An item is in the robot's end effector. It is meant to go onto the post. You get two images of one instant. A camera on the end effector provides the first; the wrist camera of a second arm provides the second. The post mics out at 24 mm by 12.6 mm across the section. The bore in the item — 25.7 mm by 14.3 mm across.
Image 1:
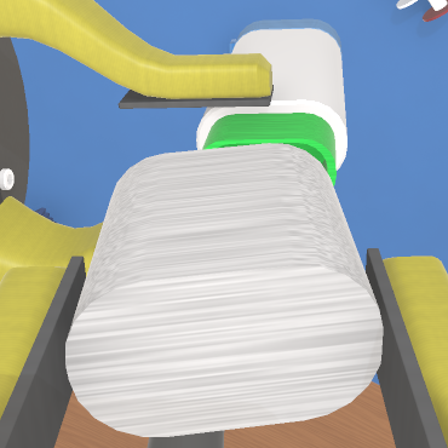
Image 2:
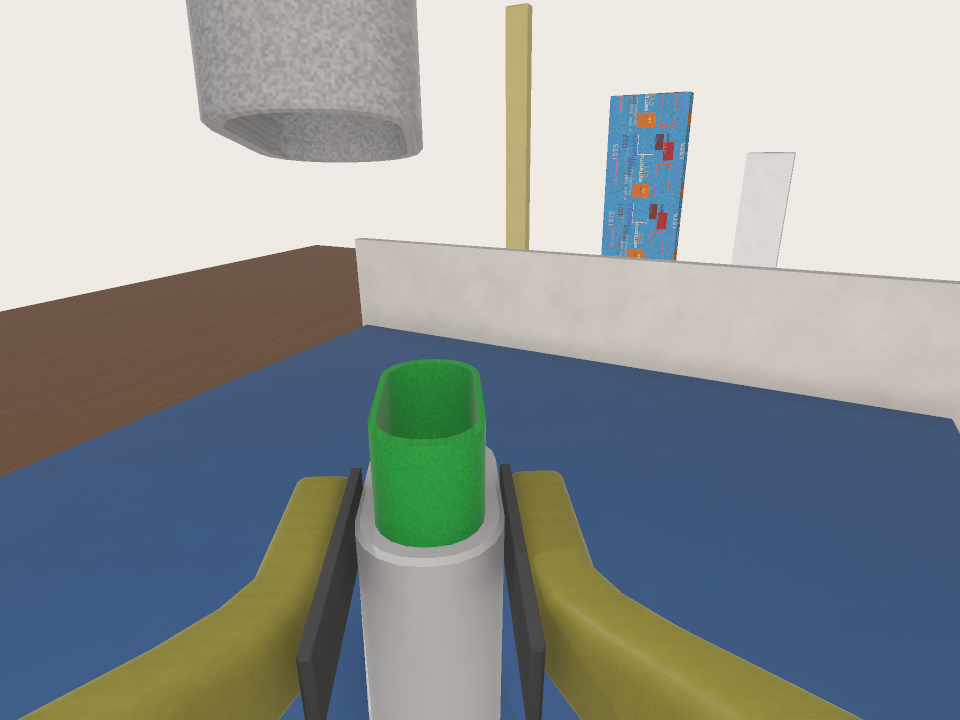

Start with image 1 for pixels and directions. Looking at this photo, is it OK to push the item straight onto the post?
Not yet. Tilt the item's back end 8° to the left and 3° further from the camera, pivoting on its leading end. Move the item 4.9 mm to the right and 7.4 mm further from the camera. Then slide it straight on.
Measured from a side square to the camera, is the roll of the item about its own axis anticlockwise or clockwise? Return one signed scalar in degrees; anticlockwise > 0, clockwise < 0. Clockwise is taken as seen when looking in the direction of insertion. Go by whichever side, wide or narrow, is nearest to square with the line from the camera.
4
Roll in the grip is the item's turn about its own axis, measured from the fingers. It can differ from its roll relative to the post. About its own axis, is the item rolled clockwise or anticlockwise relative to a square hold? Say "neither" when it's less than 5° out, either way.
neither
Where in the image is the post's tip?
(266, 173)
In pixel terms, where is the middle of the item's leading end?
(223, 208)
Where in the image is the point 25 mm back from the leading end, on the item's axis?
(227, 330)
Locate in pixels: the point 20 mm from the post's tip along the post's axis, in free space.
(254, 234)
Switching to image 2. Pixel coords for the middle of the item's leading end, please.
(329, 142)
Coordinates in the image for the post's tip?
(428, 395)
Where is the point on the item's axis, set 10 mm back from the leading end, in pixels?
(320, 25)
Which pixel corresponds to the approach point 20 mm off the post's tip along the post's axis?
(423, 220)
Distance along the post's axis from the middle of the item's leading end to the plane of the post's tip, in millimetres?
27.6 mm
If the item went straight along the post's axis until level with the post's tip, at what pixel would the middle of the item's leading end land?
(352, 407)
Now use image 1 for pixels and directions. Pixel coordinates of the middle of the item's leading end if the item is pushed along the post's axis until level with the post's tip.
(246, 127)
